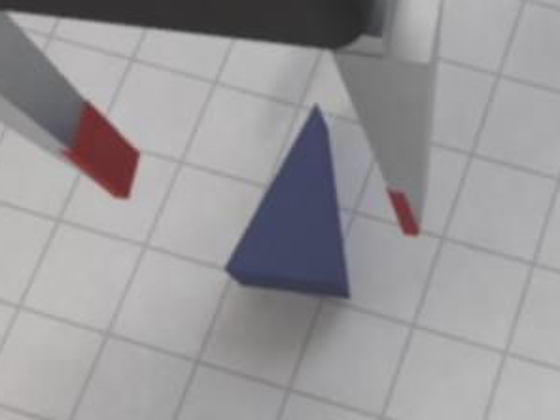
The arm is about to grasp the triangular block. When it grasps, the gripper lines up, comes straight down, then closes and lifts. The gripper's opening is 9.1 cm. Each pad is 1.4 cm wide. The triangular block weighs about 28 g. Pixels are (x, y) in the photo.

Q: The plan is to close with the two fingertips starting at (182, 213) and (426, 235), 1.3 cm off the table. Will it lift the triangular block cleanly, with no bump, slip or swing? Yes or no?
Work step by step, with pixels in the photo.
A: Way in: clear.
The fingers overlap it by 0.9 cm from their tips.
Width at the pads: 3.2 cm
Once gripped, the pads press on it about 15° from head-on.
Weight: about 28 g
Center of mass: (300, 226), 0.0 cm horizontally from the middle of where it's gripped
The pads can hold that.
Answer: Yes
